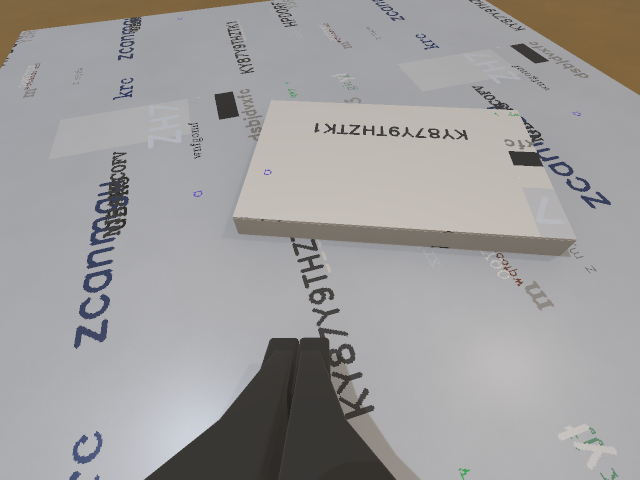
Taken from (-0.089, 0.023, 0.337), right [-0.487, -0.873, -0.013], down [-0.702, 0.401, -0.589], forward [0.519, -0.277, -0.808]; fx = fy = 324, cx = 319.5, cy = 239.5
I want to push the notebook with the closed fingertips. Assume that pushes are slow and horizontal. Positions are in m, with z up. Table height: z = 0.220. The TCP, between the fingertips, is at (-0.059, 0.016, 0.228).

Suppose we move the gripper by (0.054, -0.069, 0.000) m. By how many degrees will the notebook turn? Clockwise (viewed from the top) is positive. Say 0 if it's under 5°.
0

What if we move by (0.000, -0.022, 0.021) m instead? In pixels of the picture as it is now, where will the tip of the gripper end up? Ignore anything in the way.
(363, 306)

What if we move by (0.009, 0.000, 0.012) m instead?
(284, 330)

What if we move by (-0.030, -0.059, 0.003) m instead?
(505, 355)

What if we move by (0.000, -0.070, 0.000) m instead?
(461, 272)
